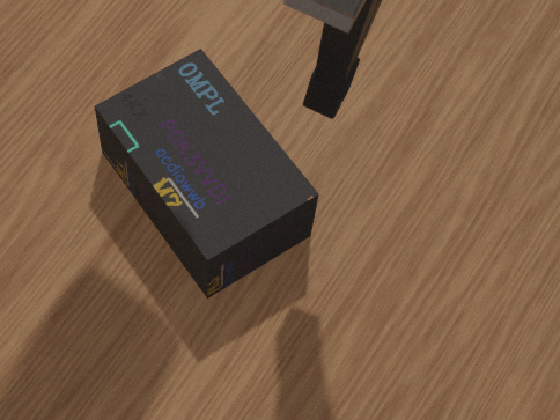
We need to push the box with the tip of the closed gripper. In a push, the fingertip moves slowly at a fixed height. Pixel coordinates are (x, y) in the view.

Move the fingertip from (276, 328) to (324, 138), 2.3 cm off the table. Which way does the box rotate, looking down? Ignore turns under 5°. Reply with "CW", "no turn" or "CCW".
CCW
